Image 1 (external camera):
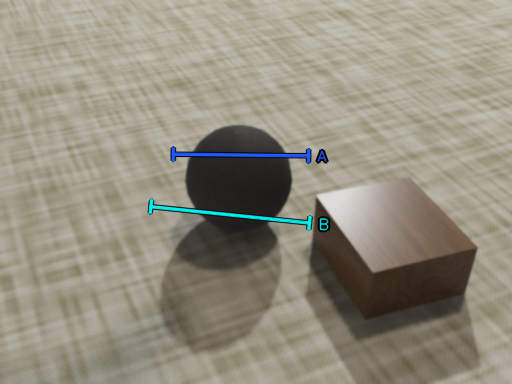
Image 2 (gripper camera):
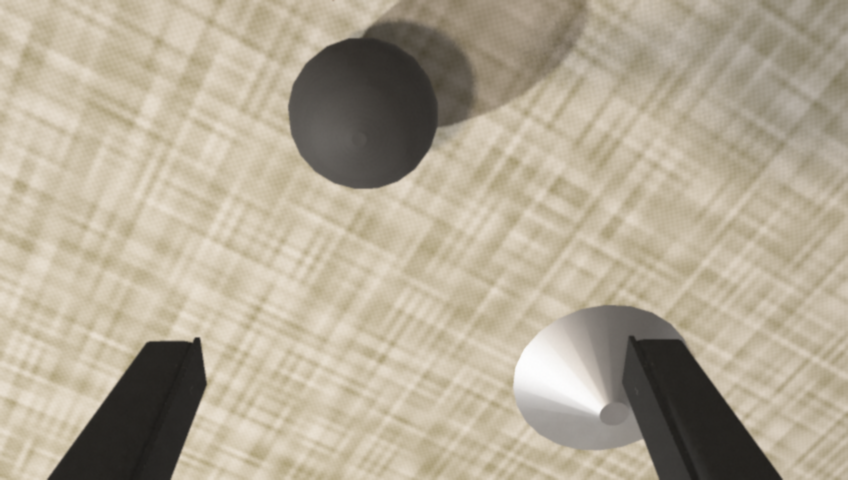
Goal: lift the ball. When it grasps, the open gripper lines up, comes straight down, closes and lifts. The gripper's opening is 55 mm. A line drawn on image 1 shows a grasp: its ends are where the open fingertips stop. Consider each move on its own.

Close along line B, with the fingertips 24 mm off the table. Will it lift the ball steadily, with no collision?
No

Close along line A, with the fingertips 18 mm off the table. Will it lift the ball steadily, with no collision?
No.
